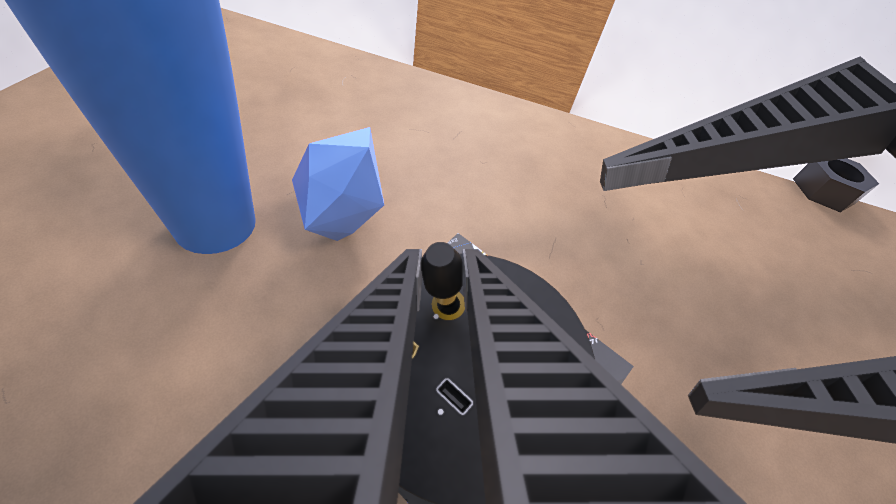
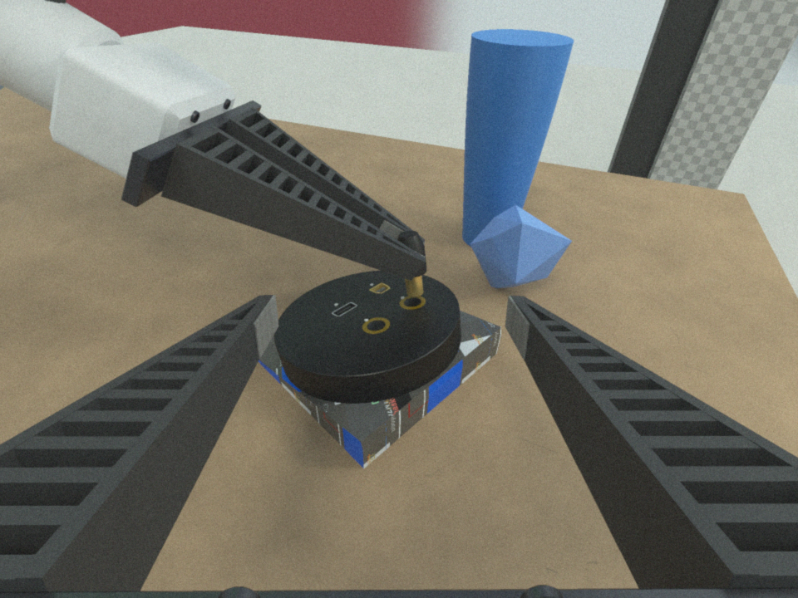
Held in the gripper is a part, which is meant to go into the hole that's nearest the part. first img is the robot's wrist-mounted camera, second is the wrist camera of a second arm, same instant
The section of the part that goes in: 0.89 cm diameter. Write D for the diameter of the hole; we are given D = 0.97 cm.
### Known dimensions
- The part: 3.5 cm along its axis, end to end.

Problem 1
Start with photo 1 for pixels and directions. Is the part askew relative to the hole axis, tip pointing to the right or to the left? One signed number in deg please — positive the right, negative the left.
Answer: 3
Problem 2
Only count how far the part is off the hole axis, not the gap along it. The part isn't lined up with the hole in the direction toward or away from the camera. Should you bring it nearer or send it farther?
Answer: Nearer
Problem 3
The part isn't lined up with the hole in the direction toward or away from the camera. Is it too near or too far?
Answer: Too far
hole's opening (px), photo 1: (448, 304)
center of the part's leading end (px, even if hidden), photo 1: (445, 296)
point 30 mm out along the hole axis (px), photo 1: (449, 270)
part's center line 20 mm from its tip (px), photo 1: (442, 273)
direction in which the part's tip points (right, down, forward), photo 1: [0.05, 0.51, 0.86]
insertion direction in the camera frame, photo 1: [0.00, 0.51, 0.86]
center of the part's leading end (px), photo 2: (415, 294)
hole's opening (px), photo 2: (412, 302)
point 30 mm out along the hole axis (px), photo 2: (406, 252)
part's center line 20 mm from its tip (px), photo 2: (411, 261)
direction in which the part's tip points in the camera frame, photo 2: [0.12, 0.87, 0.47]
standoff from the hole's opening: 4 mm
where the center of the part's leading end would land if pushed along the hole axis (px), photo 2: (416, 300)
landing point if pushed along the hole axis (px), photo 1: (445, 299)
